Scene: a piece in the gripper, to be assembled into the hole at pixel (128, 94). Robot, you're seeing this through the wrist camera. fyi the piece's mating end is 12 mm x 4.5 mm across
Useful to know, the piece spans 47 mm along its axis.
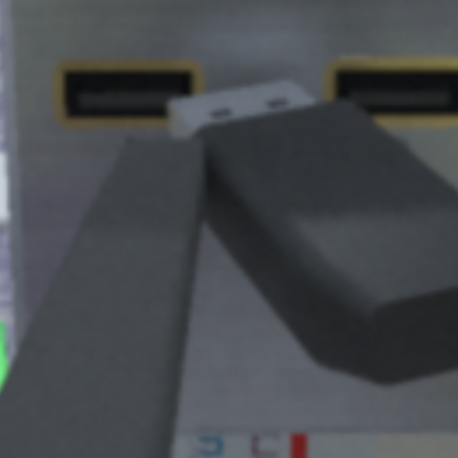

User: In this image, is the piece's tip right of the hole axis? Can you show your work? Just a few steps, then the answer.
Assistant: Tip at (231, 112), hole at (128, 94)
Gap along the axis ≈ 4.4 mm
Pushed straight in, it lands at (233, 96)
Its miss has a component of 103.1 px right
Scale that way ≈ 10.57 px/mm
Offset = 103.1 / 10.57 = 9.8 mm
=> yes

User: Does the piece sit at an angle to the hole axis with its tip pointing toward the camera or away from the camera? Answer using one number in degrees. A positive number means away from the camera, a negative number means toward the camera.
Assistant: 6

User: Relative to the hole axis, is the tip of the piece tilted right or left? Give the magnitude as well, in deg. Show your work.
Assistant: Tip at (231, 112)
30 mm back along its center line: (353, 236)
If it were straight, that would be at (213, 252)
The difference has a component of 134.6 px right
At about 13.22 px/mm, that's 134.6 / 13.22 = 10.2 mm
Its rear end leans asin(10.2 / 30) = 20° that way, so its tip points left
=> left, 20°

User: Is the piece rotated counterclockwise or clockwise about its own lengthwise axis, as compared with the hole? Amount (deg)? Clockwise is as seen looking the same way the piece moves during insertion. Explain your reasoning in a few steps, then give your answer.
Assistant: Across its tip, its midline runs from (169, 123) to (292, 101)
Matched to the hole, that would run from (168, 120) to (292, 104)
So it's rolled about 3° counterclockwise
=> counterclockwise, 3°

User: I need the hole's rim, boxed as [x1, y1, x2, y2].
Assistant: [62, 69, 194, 118]

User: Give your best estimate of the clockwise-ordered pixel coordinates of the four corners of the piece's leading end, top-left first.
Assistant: (167, 100), (291, 78), (294, 123), (170, 146)

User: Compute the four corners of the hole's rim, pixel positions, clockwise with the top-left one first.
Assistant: (62, 69), (193, 69), (194, 118), (64, 118)

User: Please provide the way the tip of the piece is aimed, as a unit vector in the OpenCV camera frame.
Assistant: [-0.35, -0.20, 0.91]
